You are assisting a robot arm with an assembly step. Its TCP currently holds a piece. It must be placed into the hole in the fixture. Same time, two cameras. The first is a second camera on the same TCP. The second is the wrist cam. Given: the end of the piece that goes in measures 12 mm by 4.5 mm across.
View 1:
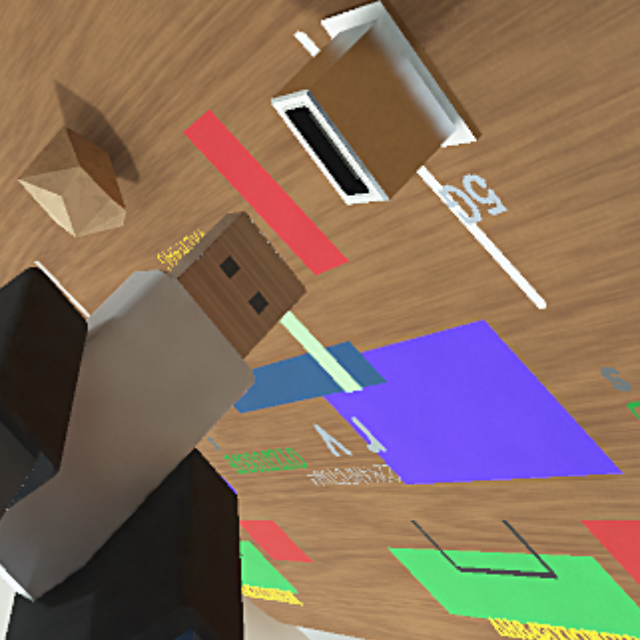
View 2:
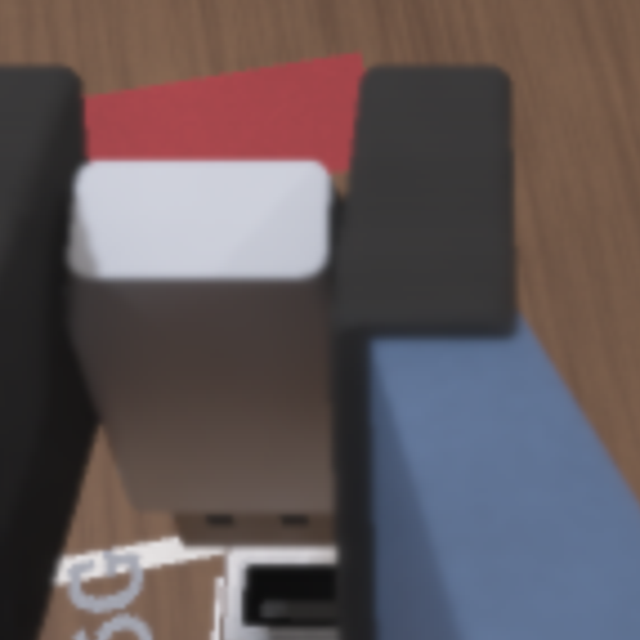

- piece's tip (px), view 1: [267, 251]
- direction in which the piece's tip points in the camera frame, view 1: [0.66, -0.69, 0.31]
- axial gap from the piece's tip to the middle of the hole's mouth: 13.1 mm
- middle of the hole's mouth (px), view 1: [327, 151]
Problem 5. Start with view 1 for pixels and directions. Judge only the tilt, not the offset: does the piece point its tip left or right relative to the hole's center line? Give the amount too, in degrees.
0°
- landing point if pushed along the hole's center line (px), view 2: [279, 583]
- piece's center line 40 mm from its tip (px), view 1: [19, 508]
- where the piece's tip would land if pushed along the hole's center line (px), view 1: [340, 176]
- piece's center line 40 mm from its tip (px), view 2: [210, 265]
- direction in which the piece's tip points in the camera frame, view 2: [0.00, 0.53, 0.85]
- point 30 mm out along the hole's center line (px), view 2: [297, 439]
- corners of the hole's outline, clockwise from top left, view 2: [244, 563], [406, 564], [404, 629], [240, 627]
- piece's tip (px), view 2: [265, 520]
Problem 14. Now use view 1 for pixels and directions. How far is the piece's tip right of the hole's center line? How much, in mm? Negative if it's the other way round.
3.1
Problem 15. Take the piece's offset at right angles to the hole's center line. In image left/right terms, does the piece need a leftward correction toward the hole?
Yes
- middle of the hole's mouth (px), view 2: [324, 595]
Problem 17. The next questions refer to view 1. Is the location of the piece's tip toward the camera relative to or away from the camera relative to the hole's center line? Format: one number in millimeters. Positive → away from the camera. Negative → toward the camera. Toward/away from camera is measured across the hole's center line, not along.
2.0
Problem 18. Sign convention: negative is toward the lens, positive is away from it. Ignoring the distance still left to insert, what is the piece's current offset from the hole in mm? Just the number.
2.0
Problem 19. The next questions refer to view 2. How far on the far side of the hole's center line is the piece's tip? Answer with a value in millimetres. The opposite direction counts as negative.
1.7
